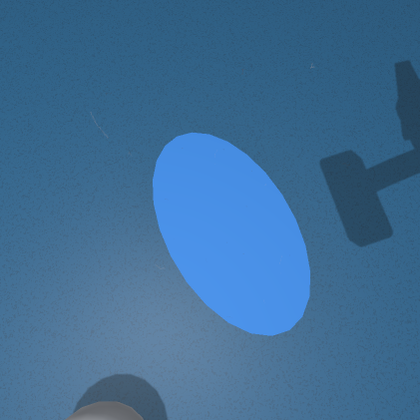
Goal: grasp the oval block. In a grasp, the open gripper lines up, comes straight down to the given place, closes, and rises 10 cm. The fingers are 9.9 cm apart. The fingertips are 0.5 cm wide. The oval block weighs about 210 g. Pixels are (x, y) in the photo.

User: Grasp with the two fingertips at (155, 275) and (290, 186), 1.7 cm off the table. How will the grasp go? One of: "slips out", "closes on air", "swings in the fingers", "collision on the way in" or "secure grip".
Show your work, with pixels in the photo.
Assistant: Way in: clear.
The fingers overlap it by 1.8 cm from their tips.
Width at the pads: 6.9 cm
Once gripped, the pads press on it head-on.
Weight: about 210 g
Center of mass: (226, 229), 0.1 cm horizontally from the middle of where it's gripped
The pads can hold that.
Answer: secure grip
